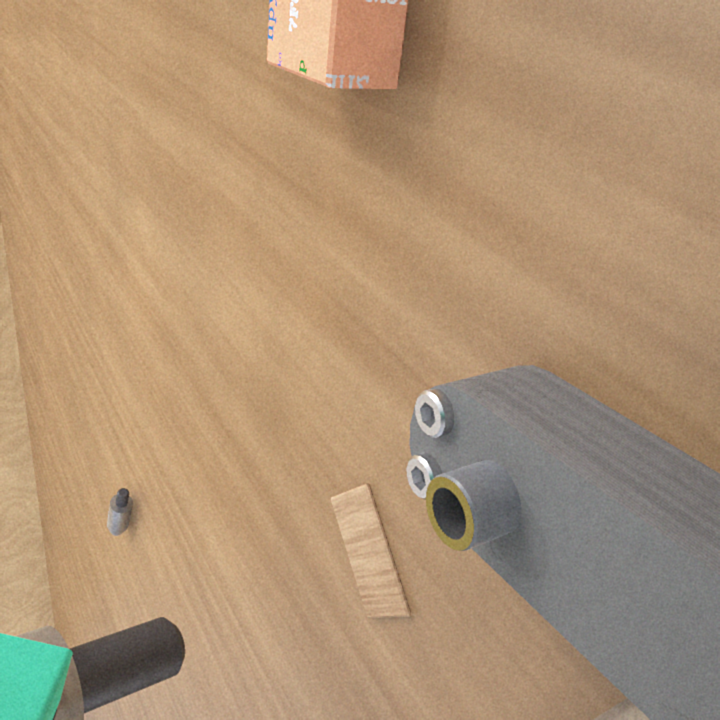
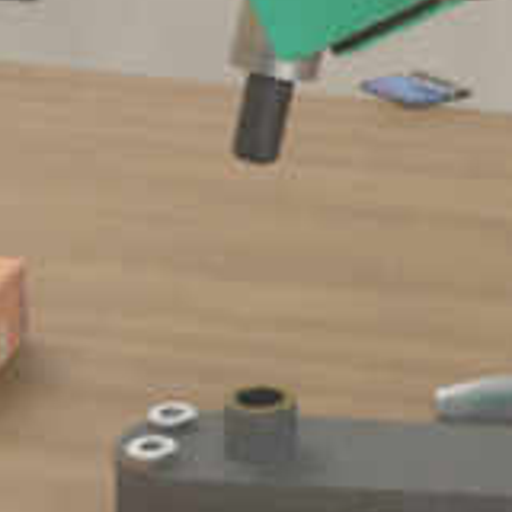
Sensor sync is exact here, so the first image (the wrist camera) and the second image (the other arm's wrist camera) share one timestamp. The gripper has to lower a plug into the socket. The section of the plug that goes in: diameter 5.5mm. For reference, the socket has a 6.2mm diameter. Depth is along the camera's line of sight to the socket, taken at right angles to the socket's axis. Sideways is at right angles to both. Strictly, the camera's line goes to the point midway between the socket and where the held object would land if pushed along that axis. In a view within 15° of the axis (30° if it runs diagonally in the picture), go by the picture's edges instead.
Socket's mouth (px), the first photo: [448, 513]
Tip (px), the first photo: [174, 643]
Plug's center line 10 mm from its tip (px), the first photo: [70, 683]
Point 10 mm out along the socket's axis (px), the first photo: [376, 539]
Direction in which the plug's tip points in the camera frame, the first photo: [0.72, -0.07, 0.69]
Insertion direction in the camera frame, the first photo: [0.85, -0.18, 0.50]
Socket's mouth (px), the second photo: [260, 398]
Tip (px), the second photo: [253, 160]
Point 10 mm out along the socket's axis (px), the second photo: [260, 324]
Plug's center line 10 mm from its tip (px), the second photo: [271, 79]
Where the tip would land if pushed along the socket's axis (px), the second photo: [253, 411]
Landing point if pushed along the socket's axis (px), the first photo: [444, 539]

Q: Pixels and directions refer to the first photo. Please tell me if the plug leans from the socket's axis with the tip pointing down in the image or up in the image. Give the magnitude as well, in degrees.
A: 0 degrees

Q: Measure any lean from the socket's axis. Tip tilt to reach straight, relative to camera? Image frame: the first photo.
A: 15° toward the camera.

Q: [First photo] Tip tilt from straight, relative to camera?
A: 15° away from the camera.

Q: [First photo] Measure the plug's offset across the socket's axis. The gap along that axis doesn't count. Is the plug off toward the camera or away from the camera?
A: away from the camera

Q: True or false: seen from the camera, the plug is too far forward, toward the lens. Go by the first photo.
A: False

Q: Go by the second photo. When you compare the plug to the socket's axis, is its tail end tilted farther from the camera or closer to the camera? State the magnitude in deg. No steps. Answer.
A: 9 degrees farther

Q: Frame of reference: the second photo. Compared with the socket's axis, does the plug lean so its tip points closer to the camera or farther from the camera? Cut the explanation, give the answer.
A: Closer
